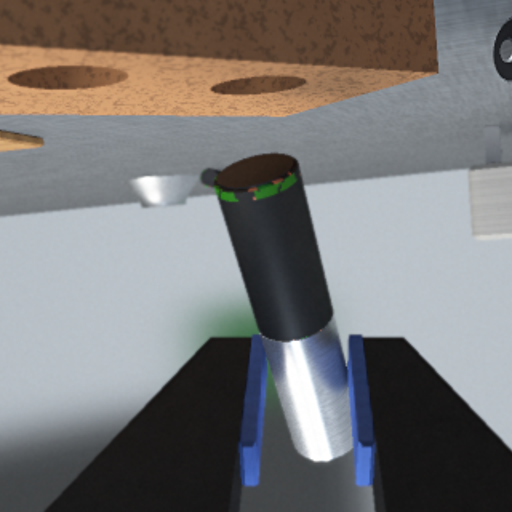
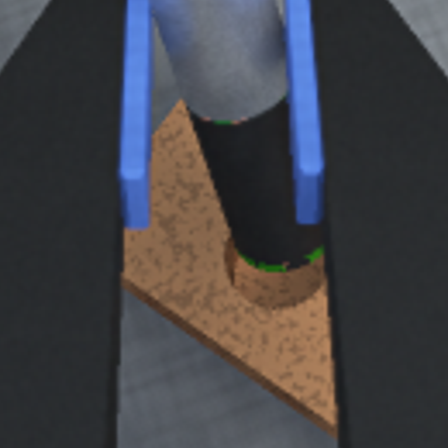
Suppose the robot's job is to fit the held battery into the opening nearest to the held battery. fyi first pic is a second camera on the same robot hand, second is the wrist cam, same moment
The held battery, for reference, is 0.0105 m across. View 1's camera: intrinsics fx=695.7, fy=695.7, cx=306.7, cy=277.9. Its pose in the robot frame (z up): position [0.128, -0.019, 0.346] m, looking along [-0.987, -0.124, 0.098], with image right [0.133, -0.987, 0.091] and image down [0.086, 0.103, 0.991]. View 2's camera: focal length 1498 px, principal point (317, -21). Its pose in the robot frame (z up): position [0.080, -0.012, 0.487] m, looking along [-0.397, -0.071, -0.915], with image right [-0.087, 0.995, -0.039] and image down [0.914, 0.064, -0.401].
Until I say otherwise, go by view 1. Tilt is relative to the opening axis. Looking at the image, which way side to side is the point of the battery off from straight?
Left

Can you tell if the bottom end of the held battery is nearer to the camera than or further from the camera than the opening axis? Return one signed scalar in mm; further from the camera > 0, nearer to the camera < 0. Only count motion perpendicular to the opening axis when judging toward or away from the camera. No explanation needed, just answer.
0.1

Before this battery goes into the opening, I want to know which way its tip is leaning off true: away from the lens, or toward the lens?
Toward the lens

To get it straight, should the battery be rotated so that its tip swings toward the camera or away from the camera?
Away from the camera

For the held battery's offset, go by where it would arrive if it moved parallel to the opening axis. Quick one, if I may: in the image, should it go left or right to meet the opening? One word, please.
right

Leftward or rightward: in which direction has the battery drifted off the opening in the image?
Leftward
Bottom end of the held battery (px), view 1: (255, 169)
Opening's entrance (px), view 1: (258, 85)
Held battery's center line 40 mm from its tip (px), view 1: (322, 416)
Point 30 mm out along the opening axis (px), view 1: (282, 336)
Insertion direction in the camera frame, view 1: [-0.09, -0.99, -0.10]
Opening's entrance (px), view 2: (277, 255)
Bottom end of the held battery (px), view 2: (285, 232)
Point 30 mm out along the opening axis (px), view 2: (256, 175)
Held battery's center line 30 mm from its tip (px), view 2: (217, 13)
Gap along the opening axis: 9.6 mm
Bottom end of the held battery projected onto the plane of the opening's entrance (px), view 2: (291, 254)
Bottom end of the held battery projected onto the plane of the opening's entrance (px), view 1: (246, 87)

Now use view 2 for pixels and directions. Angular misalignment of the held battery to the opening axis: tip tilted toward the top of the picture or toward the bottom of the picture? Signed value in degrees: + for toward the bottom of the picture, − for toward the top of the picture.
25

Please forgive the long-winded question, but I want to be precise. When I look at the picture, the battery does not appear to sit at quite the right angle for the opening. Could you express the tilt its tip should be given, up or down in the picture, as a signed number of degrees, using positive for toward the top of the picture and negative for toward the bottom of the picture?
+25°
